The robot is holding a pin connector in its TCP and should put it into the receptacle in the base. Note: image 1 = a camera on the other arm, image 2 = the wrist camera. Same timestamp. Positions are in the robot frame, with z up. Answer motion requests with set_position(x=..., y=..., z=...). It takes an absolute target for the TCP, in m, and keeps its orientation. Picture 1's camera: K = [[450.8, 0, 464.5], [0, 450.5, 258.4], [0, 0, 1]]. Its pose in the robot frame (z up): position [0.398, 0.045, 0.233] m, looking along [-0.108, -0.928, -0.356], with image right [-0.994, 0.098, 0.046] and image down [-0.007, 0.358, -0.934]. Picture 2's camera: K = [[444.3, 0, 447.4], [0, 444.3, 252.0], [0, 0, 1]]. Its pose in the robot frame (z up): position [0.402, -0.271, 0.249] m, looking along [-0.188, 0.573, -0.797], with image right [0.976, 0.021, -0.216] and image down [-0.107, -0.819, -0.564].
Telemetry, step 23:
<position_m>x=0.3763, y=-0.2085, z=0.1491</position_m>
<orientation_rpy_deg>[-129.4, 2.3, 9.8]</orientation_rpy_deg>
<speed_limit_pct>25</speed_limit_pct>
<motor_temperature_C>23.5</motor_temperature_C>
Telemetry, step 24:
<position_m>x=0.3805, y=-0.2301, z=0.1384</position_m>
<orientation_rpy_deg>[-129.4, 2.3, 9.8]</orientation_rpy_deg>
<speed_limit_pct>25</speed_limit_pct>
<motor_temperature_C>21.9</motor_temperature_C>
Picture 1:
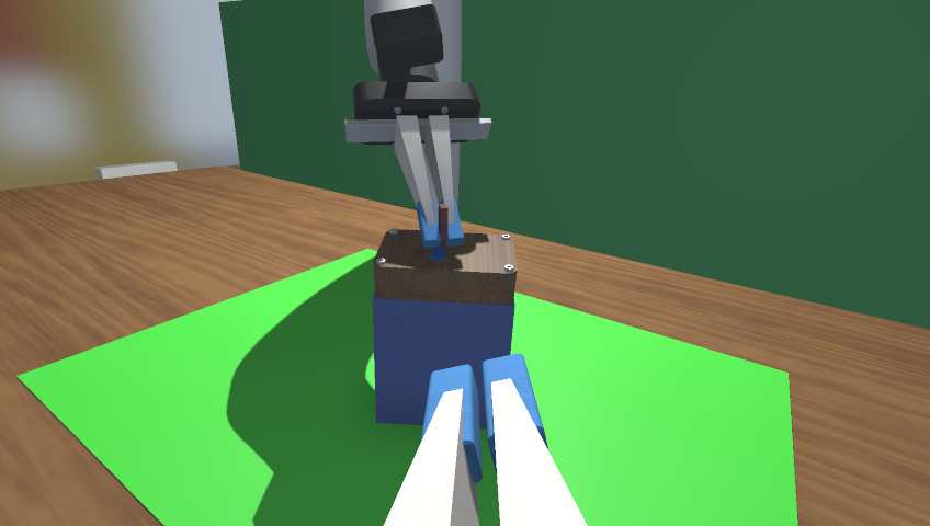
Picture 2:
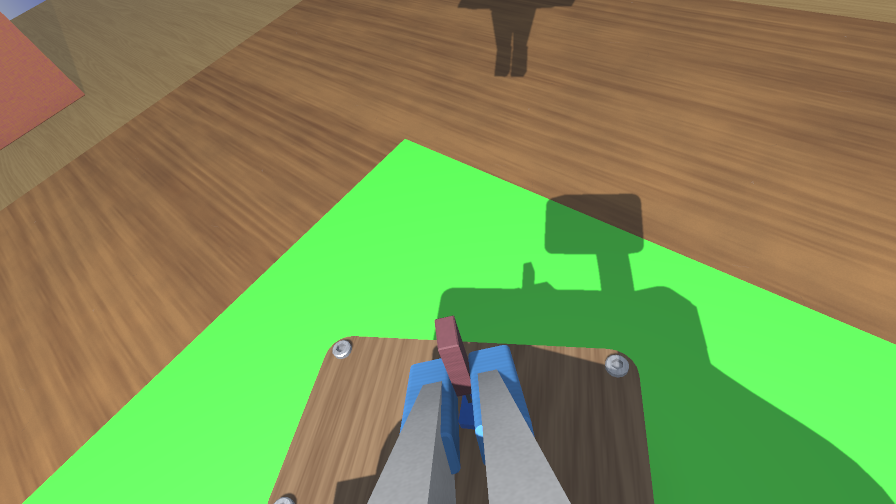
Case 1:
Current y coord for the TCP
-0.2301

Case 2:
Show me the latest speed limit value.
25%
